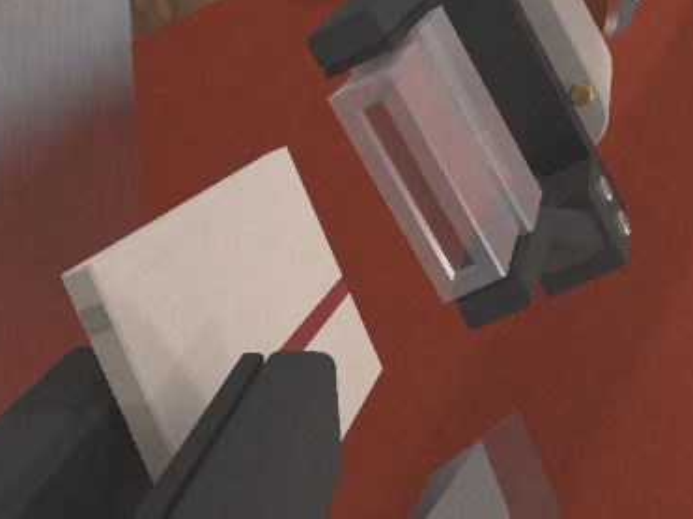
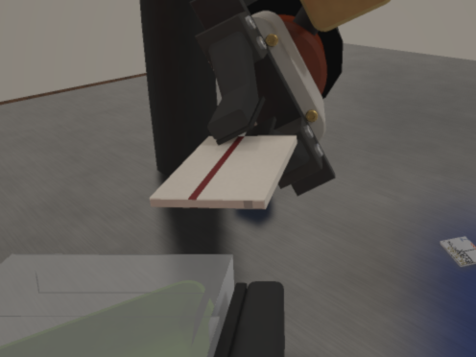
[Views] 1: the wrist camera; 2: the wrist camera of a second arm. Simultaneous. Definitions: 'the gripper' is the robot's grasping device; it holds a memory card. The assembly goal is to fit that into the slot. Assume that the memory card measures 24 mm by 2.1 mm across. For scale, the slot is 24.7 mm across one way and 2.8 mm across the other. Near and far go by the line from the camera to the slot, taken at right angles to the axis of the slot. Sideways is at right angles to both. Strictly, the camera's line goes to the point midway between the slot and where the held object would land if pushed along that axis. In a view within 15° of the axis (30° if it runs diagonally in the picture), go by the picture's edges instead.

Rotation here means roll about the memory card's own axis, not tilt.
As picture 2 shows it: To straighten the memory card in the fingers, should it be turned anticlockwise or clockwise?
Anticlockwise
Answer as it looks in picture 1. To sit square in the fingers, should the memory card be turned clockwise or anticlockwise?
Clockwise
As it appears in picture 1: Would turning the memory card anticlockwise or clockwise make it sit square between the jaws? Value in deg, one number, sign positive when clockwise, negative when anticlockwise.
23
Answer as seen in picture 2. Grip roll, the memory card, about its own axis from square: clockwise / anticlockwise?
Clockwise
